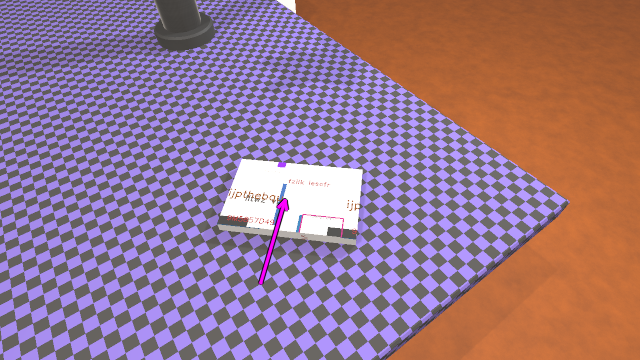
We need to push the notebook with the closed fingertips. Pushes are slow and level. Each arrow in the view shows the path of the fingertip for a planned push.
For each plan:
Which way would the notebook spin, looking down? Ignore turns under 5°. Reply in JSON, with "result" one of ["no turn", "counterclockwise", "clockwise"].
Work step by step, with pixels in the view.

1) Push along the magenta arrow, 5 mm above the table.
Center of mass: [294, 198]
Path: [260, 283] to [284, 200]
Looking along the push, its line passes 8 mm left of the center of mass.
Pushing on the left turns it clockwise.
Answer: {"result": "clockwise"}
